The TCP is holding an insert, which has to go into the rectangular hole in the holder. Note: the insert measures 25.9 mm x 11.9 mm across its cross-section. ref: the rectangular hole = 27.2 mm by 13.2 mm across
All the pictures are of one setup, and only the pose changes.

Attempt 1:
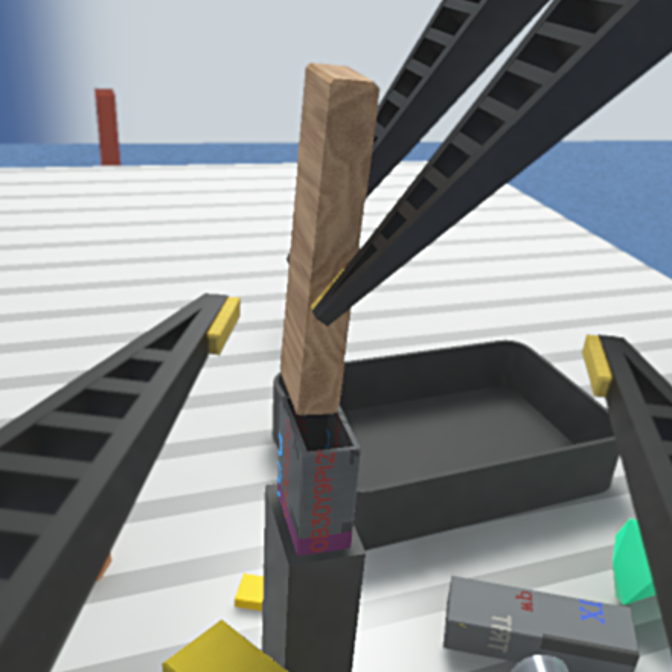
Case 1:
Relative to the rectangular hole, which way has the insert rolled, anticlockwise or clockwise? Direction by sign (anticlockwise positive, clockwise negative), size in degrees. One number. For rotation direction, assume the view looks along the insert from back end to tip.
-1
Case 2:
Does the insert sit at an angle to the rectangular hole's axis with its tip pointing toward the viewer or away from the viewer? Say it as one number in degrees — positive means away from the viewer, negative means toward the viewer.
-1
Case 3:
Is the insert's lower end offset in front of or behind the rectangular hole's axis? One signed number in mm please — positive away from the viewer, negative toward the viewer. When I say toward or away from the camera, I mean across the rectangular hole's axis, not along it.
11.4
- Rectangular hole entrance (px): (318, 421)
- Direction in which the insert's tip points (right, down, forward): [-0.13, 0.88, 0.47]

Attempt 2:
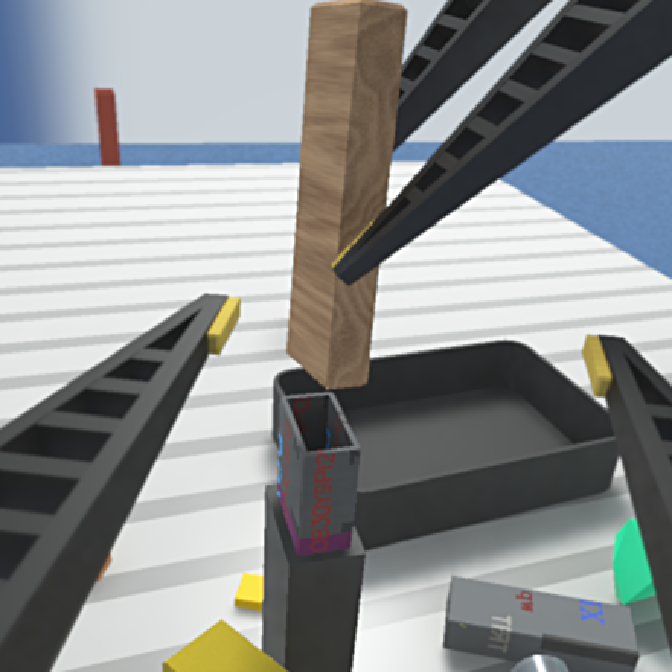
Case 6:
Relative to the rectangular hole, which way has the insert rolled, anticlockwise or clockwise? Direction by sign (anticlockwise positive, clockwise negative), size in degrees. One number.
10
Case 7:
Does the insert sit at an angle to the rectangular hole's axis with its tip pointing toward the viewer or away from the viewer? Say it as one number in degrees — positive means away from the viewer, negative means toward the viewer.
-9
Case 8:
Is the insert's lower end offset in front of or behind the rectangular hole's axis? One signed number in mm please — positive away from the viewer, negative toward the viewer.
-3.6
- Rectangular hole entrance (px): (318, 421)
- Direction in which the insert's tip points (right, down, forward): [-0.10, 0.94, 0.34]

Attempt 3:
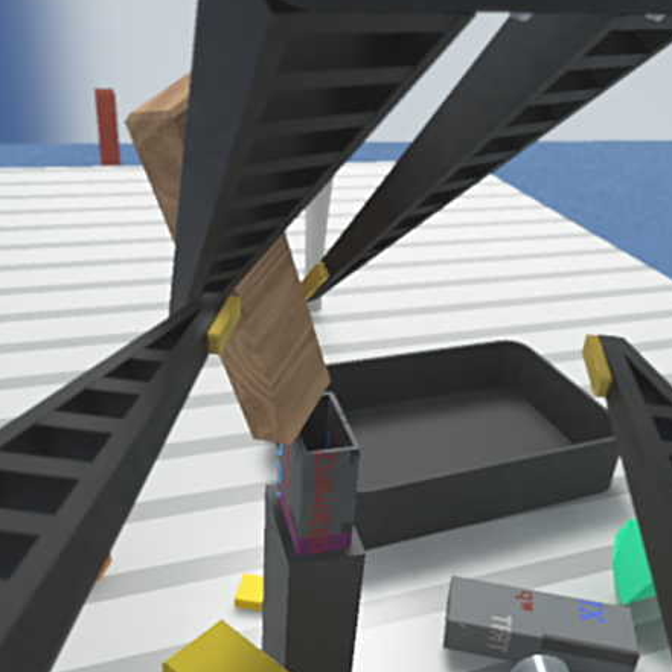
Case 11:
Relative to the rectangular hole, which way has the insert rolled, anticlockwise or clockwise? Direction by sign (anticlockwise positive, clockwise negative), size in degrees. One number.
-39
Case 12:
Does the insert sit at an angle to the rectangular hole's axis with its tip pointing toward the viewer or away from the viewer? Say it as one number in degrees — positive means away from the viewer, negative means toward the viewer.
8
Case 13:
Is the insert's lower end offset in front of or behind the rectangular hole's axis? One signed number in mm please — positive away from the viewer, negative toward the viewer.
-3.7
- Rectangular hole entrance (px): (318, 421)
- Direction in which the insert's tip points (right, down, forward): [0.20, 0.78, 0.60]

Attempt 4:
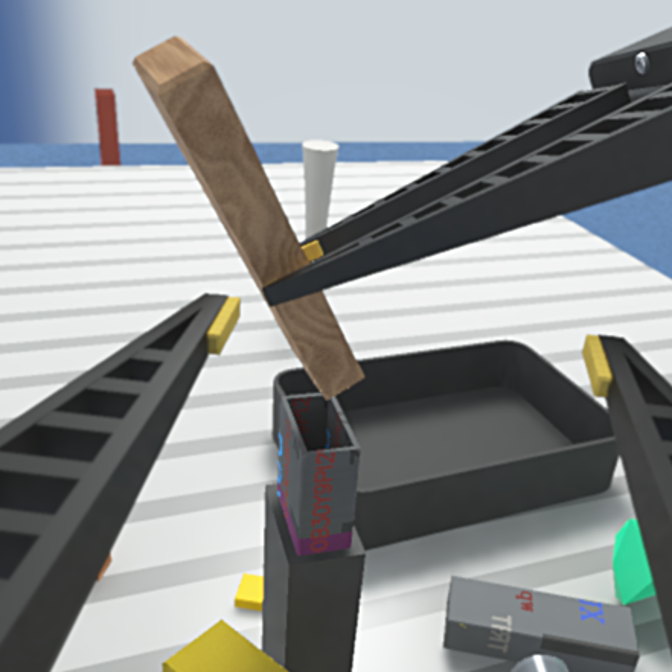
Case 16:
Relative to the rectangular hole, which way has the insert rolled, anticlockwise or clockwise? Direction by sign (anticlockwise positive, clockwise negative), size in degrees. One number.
7
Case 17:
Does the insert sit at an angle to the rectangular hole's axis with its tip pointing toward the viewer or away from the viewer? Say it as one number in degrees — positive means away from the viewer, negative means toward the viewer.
15
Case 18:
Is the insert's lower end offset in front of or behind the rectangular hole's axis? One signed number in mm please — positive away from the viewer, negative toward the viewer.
2.5
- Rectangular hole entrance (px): (318, 421)
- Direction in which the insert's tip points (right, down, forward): [0.32, 0.68, 0.66]
